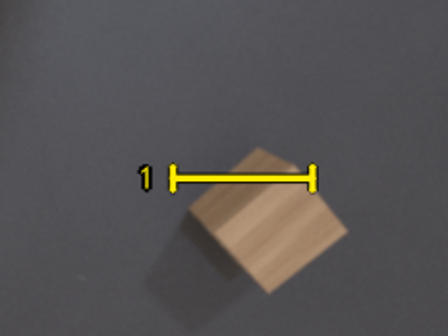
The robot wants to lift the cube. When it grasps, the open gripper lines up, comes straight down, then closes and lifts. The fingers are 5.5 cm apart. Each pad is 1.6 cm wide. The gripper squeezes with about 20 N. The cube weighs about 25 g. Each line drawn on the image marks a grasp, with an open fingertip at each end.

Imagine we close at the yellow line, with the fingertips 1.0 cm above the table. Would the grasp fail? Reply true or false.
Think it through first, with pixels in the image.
Open fingertips: (172, 178) and (312, 178)
Way in: clear.
The fingers overlap it by 2.5 cm from their tips.
They only catch its edge, so the first finger pushes it aside.
Answer: true
